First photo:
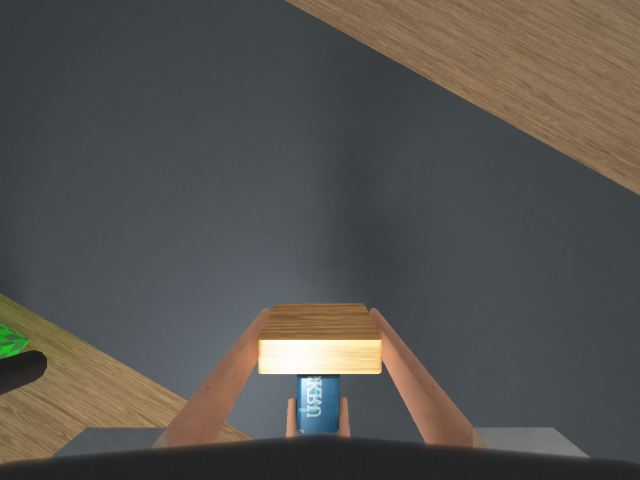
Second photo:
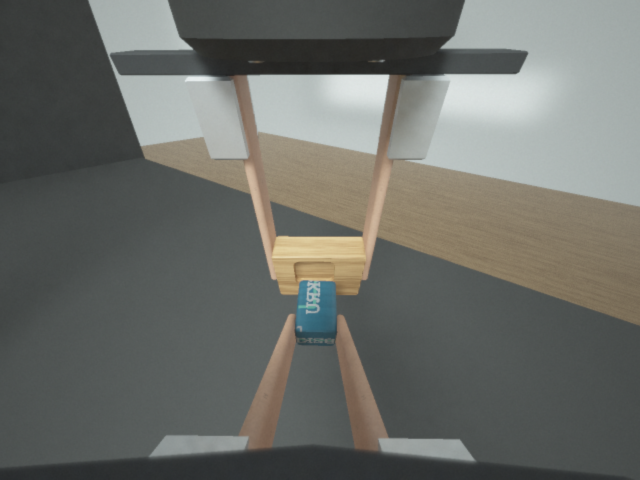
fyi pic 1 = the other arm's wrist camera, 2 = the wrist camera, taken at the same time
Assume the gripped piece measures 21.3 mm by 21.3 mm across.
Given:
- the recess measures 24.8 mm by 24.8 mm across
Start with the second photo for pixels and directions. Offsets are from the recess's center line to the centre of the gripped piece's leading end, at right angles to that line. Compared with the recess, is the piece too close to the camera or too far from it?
Too far

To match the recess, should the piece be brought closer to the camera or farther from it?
Closer

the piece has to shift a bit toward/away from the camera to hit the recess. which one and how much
toward, 4 mm

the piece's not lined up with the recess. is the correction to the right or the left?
to the left

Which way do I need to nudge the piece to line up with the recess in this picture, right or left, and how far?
Left, 2 mm

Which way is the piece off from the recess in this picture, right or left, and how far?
Right, 2 mm
